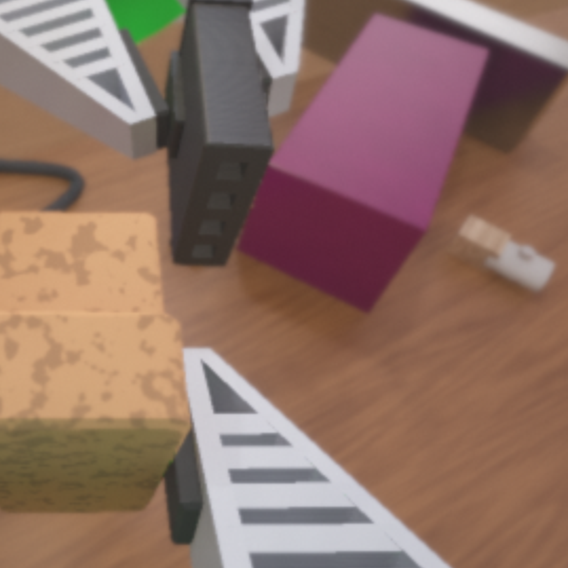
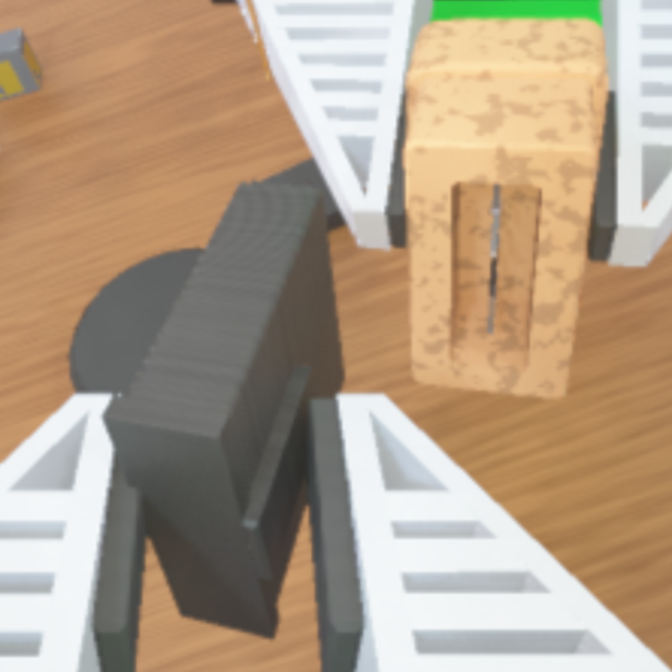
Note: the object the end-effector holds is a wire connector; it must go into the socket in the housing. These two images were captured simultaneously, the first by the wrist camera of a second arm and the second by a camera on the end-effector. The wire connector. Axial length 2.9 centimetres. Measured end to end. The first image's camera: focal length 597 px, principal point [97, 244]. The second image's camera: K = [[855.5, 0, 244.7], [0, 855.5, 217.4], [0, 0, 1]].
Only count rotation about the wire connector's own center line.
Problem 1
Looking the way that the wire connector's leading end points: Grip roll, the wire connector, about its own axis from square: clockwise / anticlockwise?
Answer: Anticlockwise
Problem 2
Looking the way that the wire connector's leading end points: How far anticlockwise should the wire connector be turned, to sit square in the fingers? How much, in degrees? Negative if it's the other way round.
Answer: -10
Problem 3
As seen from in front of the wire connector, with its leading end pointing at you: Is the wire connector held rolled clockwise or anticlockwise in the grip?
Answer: Clockwise
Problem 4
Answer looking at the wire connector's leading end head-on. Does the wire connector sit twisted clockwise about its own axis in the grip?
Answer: Yes
